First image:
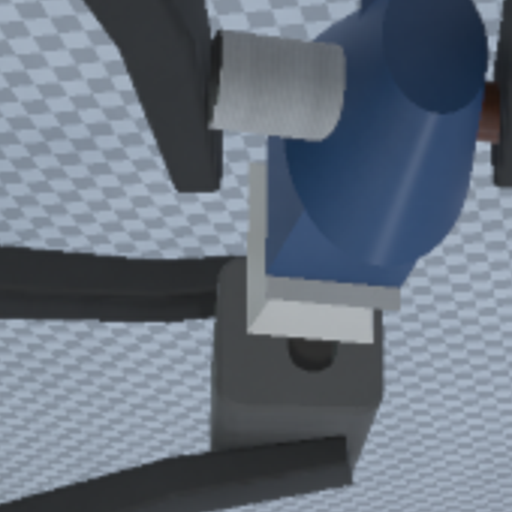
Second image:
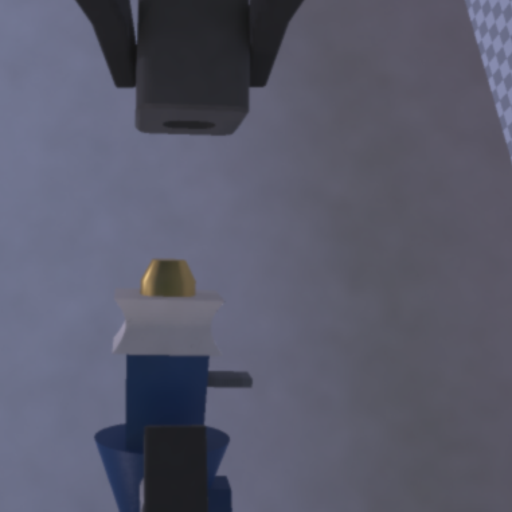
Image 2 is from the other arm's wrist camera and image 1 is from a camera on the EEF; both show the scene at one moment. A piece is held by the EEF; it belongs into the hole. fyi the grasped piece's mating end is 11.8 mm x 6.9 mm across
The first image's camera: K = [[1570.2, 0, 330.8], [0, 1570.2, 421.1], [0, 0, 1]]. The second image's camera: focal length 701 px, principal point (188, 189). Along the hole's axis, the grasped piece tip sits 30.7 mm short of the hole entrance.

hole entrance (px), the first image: (312, 332)
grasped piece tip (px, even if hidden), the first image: (297, 274)
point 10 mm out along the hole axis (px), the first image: (318, 306)
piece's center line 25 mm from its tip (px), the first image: (348, 189)
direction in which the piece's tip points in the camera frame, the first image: [-0.25, 0.29, 0.92]
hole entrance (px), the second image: (189, 124)
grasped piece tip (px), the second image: (169, 259)
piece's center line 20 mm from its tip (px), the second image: (165, 354)
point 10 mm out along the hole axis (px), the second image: (188, 168)
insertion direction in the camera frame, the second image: [0.01, -0.99, 0.15]
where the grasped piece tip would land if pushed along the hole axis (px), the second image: (171, 119)
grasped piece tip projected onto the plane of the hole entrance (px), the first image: (280, 359)
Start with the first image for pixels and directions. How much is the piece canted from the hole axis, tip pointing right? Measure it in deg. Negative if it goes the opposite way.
-8.6
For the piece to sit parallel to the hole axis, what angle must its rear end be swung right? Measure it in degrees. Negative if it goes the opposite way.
-8.6
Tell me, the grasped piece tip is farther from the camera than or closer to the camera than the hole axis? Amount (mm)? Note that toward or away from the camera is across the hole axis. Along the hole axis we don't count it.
5.2 mm closer
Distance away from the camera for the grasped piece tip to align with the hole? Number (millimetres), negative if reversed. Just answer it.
5.2
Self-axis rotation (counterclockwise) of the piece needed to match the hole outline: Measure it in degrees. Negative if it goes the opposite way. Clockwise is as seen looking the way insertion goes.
0.0
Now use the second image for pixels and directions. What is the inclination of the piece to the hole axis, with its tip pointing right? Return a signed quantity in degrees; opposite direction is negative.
1.3
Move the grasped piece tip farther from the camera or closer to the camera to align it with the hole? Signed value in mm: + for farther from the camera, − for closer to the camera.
5.0
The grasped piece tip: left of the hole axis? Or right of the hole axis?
left
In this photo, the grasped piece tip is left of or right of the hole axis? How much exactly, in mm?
4.0 mm left
